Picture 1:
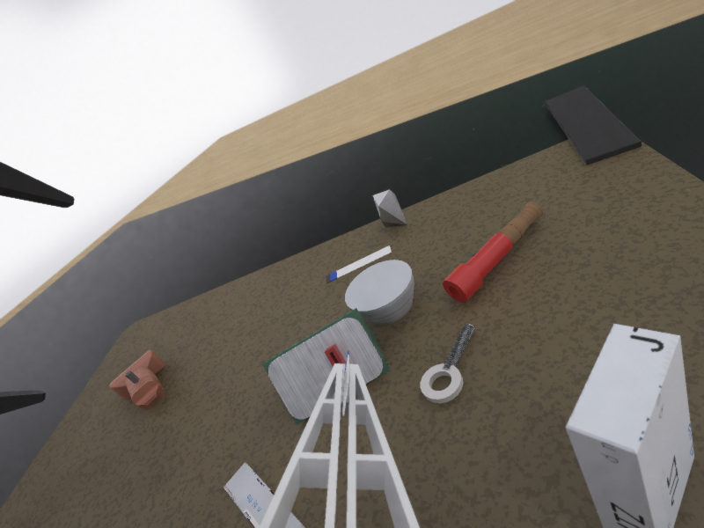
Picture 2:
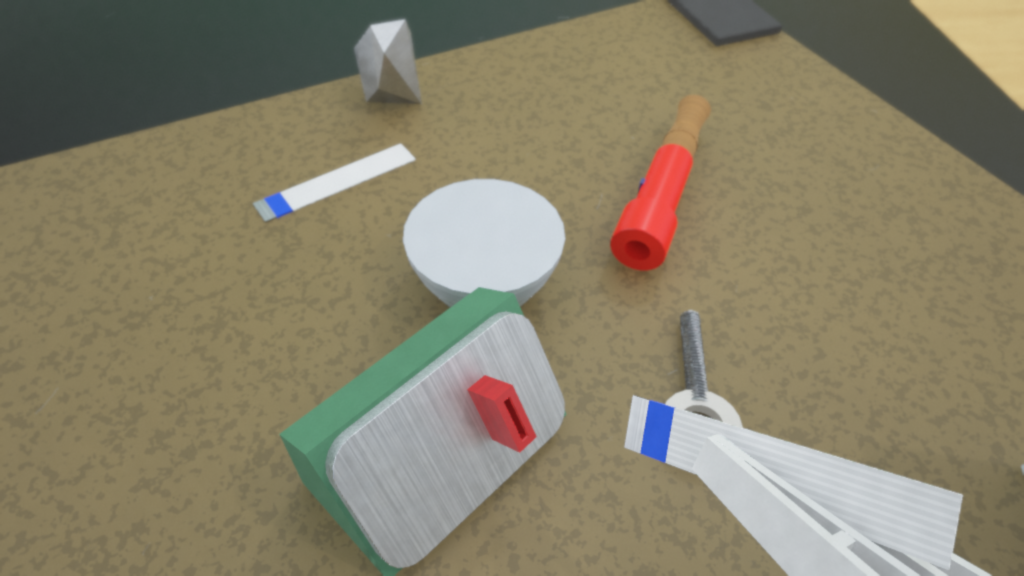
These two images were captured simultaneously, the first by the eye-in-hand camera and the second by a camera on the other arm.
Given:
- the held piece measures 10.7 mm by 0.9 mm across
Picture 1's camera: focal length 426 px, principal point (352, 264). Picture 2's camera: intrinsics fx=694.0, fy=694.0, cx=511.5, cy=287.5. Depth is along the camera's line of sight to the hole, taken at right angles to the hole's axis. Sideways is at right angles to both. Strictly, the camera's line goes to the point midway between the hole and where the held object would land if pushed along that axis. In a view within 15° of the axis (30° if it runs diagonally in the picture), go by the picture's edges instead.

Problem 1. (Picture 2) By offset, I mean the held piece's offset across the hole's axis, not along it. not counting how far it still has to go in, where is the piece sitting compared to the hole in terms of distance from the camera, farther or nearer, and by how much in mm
farther, 4 mm
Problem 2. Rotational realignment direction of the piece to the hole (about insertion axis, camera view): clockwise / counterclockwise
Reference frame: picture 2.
counterclockwise
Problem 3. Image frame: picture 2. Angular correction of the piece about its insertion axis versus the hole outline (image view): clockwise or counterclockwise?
counterclockwise
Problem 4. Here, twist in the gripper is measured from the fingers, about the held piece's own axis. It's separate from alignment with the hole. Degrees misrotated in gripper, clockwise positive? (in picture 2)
+6°
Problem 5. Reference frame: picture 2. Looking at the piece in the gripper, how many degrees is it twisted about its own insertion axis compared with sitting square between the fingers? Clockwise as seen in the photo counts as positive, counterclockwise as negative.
6°
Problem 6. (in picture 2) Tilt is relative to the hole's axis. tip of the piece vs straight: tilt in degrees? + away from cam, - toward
-3°
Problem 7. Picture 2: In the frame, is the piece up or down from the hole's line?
It's up from the line in the frame.
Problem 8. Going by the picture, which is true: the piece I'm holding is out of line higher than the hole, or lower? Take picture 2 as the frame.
higher
